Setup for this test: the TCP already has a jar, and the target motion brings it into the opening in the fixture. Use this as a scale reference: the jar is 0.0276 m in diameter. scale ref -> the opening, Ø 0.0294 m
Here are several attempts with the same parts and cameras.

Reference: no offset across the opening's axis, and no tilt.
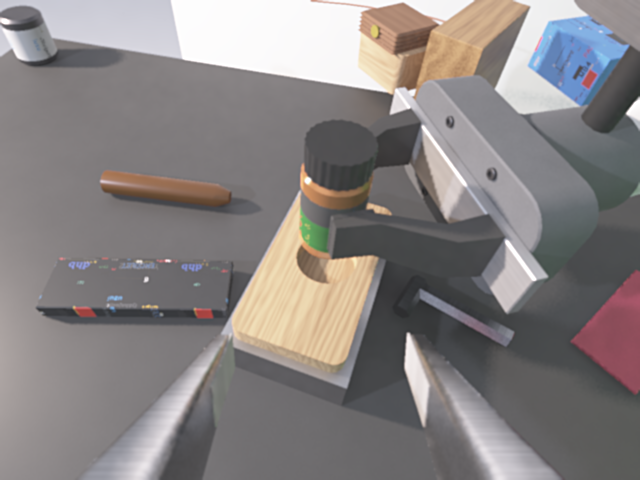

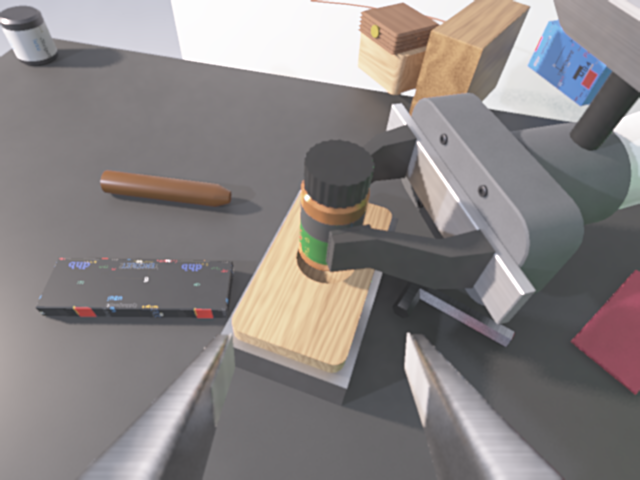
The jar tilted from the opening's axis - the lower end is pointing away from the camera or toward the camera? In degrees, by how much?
0°
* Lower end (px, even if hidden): (328, 249)
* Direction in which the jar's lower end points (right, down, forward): [-0.06, 0.63, 0.78]
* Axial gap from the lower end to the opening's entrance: 6.2 mm

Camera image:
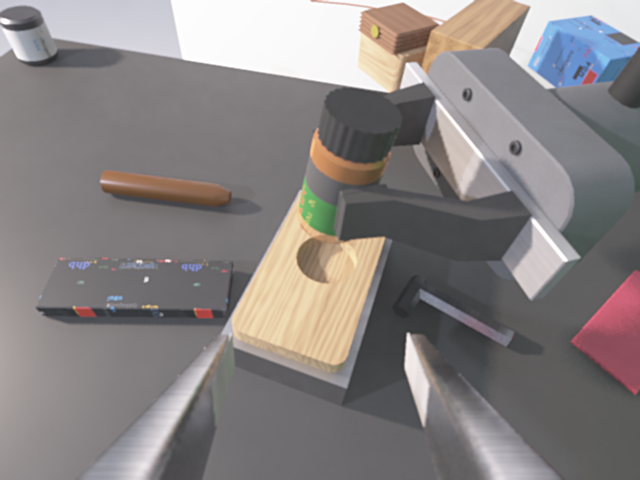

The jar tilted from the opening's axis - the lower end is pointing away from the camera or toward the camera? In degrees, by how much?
Toward, 3°
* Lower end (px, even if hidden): (328, 221)
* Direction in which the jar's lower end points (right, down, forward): [-0.19, 0.64, 0.74]
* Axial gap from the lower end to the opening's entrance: 31.1 mm
